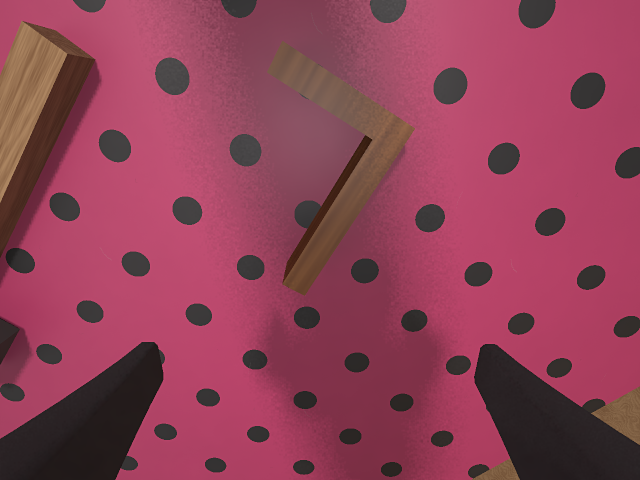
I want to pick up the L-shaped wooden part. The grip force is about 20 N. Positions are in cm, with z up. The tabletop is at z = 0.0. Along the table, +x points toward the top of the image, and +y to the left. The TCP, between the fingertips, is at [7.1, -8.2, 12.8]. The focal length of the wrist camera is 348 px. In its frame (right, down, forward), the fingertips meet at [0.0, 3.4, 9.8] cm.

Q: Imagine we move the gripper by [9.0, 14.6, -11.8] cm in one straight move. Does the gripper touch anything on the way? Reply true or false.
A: false

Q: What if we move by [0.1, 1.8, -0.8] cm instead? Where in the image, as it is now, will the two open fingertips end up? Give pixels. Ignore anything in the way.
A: [111, 340] and [406, 342]

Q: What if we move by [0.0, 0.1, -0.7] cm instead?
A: [166, 344] and [462, 346]

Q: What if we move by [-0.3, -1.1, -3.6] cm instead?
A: [232, 300] and [465, 302]

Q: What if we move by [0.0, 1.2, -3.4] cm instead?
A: [168, 298] and [407, 299]
